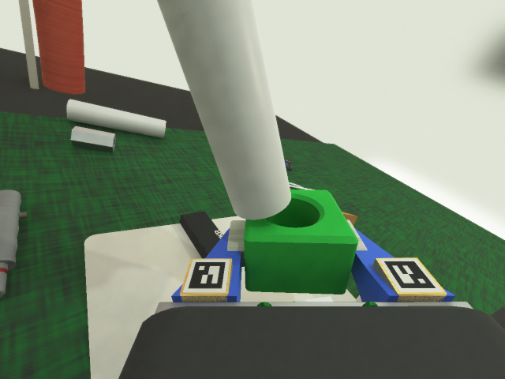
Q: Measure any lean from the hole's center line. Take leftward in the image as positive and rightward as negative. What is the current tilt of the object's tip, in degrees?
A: -13°
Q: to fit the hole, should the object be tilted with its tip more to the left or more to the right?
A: left
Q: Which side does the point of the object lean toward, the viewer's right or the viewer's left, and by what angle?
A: The viewer's right, 13°
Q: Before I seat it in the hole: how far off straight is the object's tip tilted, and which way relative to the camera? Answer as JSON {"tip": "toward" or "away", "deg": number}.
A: {"tip": "away", "deg": 5}
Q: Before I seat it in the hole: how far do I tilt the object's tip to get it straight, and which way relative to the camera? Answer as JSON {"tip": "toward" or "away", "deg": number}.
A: {"tip": "toward", "deg": 5}
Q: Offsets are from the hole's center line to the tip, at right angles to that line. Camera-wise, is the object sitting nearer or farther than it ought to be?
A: nearer
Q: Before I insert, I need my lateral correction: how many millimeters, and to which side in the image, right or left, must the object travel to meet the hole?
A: 14.1 mm, right
